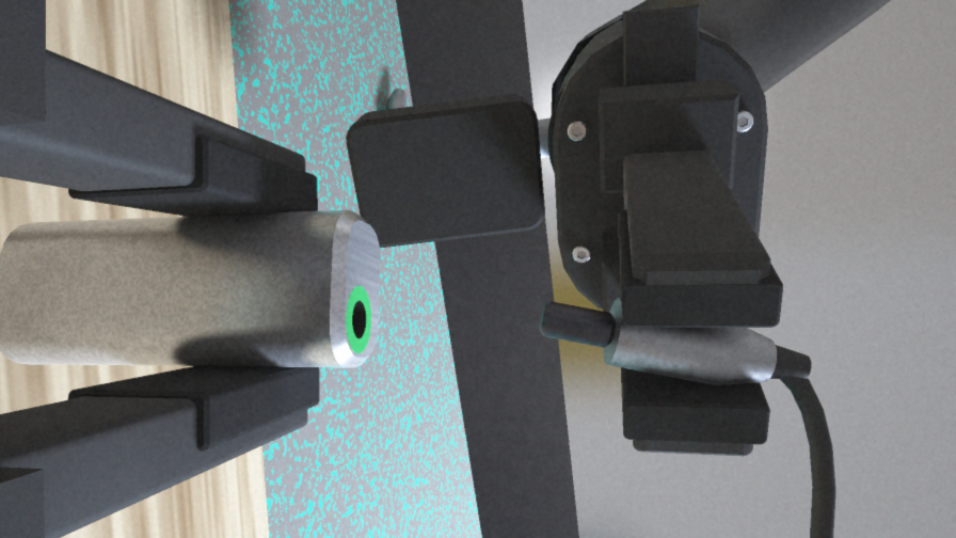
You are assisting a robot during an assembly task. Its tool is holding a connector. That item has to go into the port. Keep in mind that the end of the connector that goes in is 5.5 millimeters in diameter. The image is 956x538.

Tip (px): [541, 317]
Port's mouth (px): [359, 319]
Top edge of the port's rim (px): [359, 300]
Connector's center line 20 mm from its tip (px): [670, 342]
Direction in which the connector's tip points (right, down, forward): [-0.98, -0.19, 0.01]
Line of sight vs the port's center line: 68.3°
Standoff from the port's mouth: 28.1 mm
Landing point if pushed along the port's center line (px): [368, 318]
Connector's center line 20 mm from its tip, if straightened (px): [677, 317]
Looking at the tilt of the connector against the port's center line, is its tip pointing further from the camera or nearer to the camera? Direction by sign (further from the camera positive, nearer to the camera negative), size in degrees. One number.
-11.7
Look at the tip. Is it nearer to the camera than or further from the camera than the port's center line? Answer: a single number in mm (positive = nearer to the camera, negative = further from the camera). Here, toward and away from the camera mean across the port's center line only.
-3.8
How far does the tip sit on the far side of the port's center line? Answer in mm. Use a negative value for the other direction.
3.8
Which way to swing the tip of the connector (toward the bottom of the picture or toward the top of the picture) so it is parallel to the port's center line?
Down
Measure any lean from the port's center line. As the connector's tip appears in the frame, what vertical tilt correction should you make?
Tip tilted down
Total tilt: 16.0°
